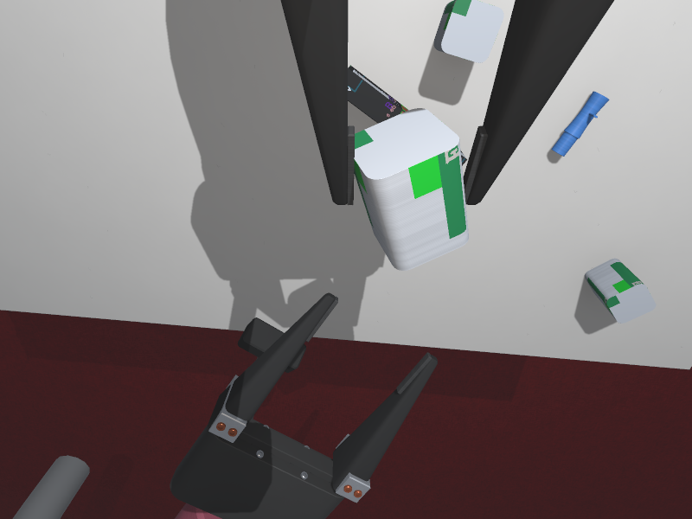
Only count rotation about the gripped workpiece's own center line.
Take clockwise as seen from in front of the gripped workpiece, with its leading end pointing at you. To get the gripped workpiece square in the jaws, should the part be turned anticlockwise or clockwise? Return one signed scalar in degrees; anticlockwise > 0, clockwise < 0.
18

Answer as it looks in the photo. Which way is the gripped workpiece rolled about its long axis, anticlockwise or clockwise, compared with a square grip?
Anticlockwise

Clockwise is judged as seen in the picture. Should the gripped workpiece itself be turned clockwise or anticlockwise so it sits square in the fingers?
Clockwise

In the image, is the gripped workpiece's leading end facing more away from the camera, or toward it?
Away

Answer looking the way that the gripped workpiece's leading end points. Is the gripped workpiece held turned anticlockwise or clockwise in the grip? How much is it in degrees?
18° anticlockwise
